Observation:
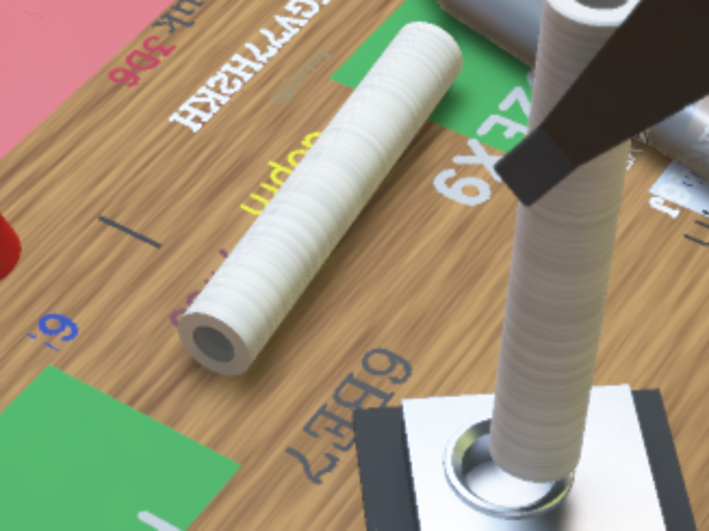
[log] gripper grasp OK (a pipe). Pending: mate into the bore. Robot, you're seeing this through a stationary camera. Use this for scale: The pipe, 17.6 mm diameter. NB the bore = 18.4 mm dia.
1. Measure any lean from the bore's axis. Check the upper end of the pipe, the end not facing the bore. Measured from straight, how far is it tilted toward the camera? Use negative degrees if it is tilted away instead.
-4°

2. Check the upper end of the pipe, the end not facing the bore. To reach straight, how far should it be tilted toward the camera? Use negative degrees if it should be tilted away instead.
4°

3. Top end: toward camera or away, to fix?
toward

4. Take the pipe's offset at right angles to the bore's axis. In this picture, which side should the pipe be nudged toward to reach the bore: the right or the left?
It should be nudged toward the left.

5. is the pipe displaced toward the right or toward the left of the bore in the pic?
toward the right

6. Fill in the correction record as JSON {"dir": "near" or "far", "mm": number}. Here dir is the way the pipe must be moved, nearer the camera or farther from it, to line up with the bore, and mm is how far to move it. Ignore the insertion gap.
{"dir": "far", "mm": 2.9}

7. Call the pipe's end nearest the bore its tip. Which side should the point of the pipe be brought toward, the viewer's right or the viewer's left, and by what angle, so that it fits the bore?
The viewer's right, 3°

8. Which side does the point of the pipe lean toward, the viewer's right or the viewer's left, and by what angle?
The viewer's left, 3°

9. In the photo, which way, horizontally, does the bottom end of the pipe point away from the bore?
Left
